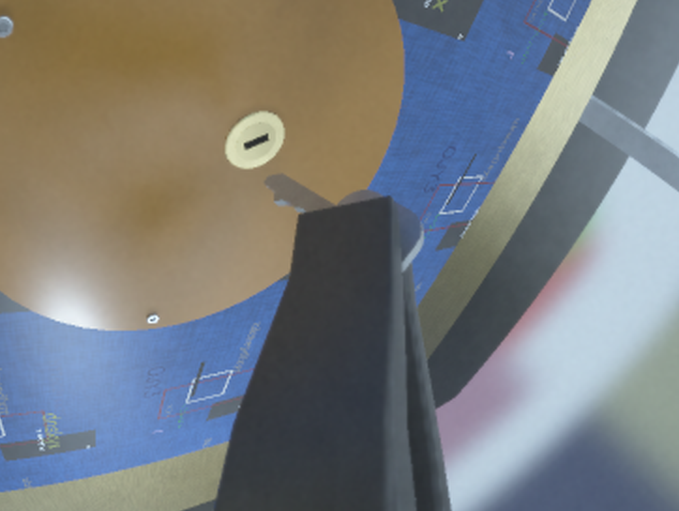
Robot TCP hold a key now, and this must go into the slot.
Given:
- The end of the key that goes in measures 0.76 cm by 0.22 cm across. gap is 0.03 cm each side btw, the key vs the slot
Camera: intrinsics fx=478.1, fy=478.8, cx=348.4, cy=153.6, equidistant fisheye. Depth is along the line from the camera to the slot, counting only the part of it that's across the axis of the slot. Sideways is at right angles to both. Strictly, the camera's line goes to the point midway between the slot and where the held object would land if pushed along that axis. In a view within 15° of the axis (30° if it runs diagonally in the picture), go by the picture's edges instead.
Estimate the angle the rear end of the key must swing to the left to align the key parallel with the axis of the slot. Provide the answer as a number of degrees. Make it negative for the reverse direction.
14
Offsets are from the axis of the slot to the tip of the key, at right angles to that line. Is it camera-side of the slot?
Yes.
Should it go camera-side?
No.
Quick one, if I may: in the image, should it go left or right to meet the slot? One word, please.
right
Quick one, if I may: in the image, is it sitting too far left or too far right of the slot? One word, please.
left
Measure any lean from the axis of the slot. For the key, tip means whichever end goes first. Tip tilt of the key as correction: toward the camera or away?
As correction, the tip should be tilted 3° toward the camera.
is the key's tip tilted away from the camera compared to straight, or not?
yes
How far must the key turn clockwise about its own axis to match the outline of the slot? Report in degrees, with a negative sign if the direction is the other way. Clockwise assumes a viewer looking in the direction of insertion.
18
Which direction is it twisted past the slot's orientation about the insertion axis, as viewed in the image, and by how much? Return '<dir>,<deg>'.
counterclockwise,18
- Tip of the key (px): (267,181)
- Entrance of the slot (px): (256,141)
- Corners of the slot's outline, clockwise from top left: (243,143), (267,133), (268,140), (244,150)
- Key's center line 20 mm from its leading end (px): (317,213)
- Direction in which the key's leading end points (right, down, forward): [-0.72, -0.35, 0.60]
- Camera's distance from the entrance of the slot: 14.5 cm
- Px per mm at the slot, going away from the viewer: 2.4
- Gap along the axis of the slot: 19 mm
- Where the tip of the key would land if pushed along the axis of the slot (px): (239,144)
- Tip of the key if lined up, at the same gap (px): (285,178)
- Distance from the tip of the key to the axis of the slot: 6 mm
